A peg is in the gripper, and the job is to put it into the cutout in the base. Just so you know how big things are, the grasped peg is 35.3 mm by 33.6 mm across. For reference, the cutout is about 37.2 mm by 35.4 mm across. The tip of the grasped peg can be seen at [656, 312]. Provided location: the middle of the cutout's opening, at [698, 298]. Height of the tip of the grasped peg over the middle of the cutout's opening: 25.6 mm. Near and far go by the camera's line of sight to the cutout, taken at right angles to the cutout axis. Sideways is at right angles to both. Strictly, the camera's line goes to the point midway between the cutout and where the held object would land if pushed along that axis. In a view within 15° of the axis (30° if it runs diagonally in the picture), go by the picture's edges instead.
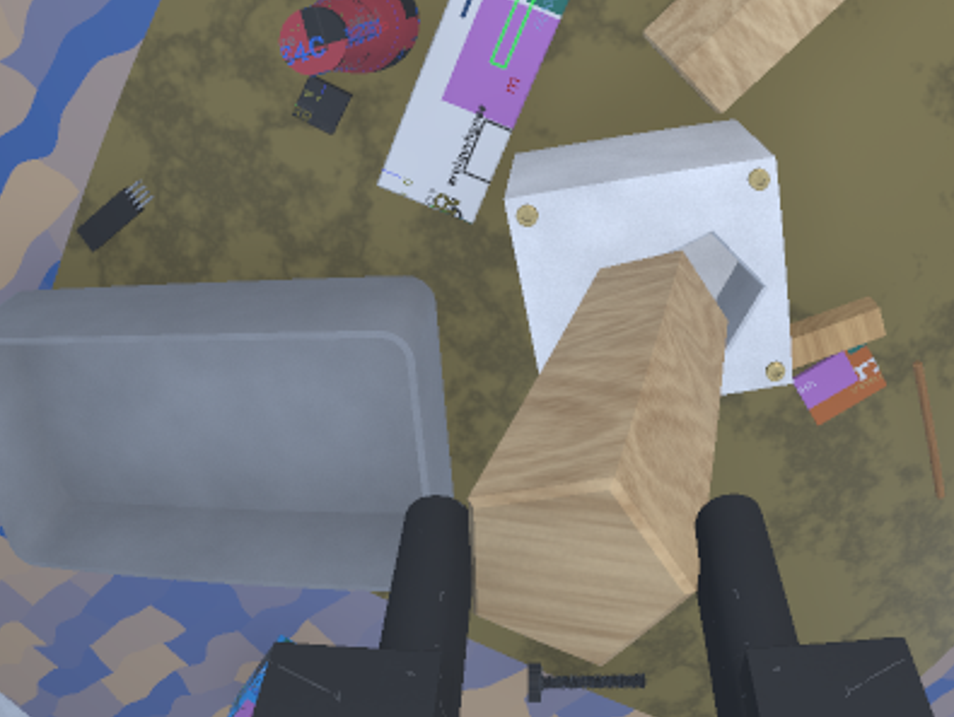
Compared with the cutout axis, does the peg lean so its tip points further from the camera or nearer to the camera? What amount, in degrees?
further, 6 degrees

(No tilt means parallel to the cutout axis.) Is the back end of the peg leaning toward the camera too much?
Yes

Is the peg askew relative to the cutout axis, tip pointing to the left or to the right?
right

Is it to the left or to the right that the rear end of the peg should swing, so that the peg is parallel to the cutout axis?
right

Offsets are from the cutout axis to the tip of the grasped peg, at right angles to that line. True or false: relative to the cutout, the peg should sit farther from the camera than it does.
True

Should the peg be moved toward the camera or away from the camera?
away from the camera

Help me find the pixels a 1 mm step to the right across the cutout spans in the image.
3.4

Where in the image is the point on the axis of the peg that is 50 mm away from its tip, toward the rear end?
[629, 396]

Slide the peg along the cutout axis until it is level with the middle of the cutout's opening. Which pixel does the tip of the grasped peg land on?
[647, 277]

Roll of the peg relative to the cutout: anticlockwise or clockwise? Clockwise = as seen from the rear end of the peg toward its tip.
clockwise

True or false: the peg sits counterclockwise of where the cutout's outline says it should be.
False.

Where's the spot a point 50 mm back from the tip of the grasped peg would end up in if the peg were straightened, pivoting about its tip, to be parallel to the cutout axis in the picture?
[679, 406]

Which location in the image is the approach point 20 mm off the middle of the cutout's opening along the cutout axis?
[708, 326]

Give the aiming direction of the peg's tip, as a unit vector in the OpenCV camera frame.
[0.25, -0.36, 0.90]
